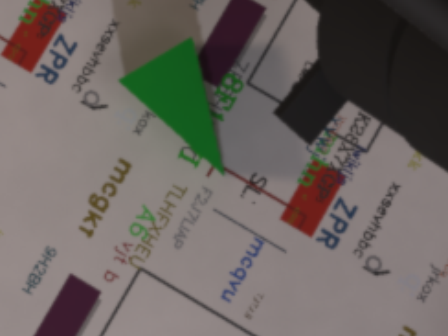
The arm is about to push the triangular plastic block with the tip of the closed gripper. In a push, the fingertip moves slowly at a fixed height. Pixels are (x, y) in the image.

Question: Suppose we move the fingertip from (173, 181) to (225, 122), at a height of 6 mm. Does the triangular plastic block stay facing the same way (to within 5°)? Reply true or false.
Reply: false
